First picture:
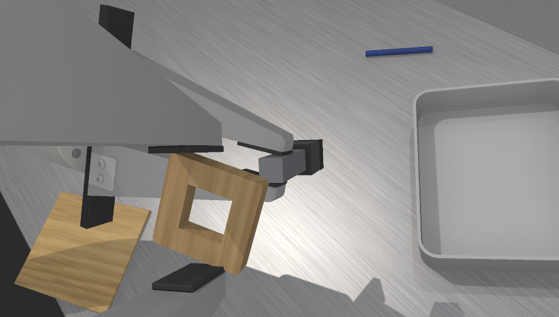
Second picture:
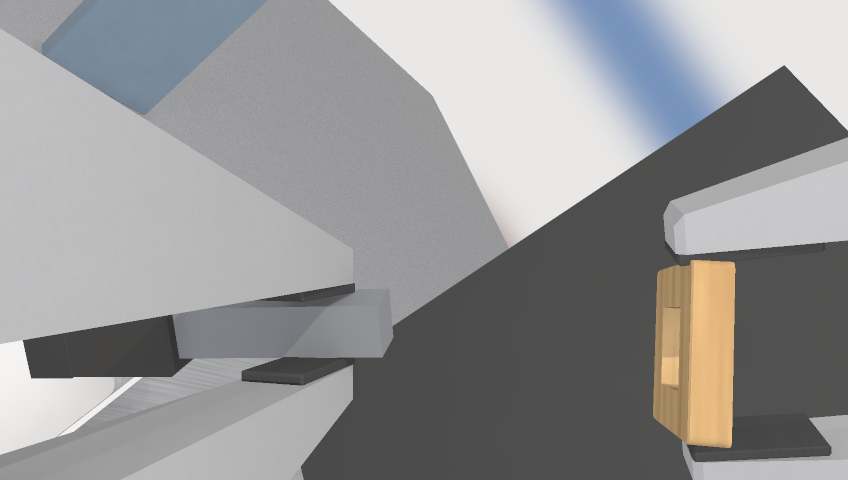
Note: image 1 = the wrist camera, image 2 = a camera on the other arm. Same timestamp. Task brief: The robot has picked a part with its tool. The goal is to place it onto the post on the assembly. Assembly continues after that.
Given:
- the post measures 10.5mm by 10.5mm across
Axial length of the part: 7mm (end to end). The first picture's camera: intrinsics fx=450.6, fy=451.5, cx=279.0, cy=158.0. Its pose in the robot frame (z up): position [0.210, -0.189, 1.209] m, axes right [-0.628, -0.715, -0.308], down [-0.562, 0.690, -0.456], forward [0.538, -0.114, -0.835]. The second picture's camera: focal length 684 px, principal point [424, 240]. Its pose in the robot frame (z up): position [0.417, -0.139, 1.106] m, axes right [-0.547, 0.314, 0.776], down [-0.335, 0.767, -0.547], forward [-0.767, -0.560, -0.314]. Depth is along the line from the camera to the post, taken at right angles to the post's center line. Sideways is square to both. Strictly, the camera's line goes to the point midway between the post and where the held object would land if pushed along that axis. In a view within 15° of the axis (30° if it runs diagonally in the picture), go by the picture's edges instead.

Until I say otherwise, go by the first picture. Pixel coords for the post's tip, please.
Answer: [270, 170]

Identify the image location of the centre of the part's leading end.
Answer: [213, 208]

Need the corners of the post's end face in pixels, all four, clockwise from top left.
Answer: [258, 158], [282, 157], [283, 182], [259, 183]

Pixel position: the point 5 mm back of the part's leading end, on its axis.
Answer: [207, 212]

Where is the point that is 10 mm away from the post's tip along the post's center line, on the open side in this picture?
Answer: [263, 173]

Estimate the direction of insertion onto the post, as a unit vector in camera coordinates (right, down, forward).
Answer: [0.28, -0.10, 0.95]

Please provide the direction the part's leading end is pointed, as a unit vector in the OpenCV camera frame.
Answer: [0.27, -0.19, 0.94]

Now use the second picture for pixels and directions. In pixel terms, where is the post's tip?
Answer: [385, 322]

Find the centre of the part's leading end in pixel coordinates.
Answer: [670, 346]

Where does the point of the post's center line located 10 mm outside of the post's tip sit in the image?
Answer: [435, 321]

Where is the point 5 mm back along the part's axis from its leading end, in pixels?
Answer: [699, 348]

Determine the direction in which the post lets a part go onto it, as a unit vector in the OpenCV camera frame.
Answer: [-0.98, 0.03, 0.17]

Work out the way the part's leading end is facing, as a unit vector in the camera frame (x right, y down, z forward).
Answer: [-0.99, -0.05, 0.15]

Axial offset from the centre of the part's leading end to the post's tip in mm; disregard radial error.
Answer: 53.3 mm

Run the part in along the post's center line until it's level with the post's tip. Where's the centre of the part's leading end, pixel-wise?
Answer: [385, 348]

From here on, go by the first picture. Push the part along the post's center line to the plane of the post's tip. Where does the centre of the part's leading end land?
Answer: [266, 181]

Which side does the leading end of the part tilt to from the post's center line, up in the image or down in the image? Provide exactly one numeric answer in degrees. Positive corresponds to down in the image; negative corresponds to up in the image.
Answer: -4.6

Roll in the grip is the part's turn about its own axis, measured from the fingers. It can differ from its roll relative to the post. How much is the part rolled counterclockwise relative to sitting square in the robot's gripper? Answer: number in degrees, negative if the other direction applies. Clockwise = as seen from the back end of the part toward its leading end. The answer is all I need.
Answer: -19.8

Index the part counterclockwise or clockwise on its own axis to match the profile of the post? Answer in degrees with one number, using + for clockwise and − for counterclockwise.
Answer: -19.8

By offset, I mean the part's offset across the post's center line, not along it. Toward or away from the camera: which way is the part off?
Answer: Away from the camera

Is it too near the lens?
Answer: No

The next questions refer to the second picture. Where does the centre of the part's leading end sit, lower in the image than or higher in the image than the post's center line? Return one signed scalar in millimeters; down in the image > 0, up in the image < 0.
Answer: 5.2

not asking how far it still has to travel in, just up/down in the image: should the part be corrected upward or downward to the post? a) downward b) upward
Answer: b
